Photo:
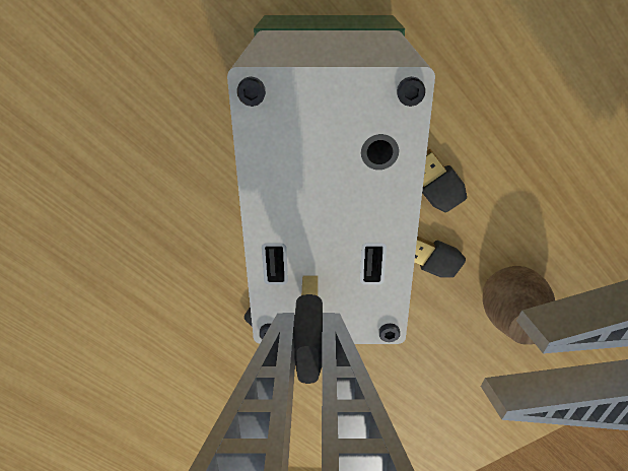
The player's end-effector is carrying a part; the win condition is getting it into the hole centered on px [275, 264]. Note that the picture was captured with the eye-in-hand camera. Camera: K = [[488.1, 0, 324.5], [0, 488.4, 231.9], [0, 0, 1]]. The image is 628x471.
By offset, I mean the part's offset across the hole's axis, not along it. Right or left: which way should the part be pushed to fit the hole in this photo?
It should be pushed to the left.
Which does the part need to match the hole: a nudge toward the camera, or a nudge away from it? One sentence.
It needs a nudge toward the camera.
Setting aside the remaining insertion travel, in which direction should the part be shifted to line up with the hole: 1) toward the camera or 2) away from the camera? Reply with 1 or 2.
1
